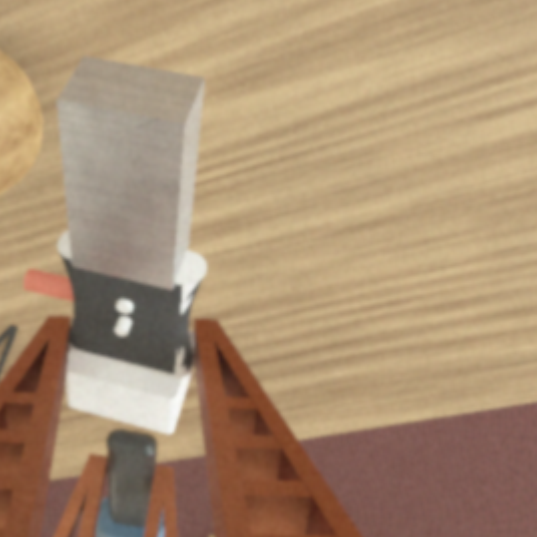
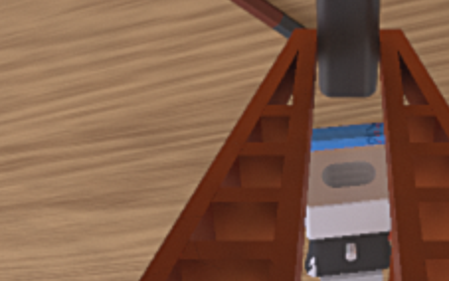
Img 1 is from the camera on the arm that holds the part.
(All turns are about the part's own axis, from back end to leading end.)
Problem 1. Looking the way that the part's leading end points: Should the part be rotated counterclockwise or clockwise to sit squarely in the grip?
counterclockwise

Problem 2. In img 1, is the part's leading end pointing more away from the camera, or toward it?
away
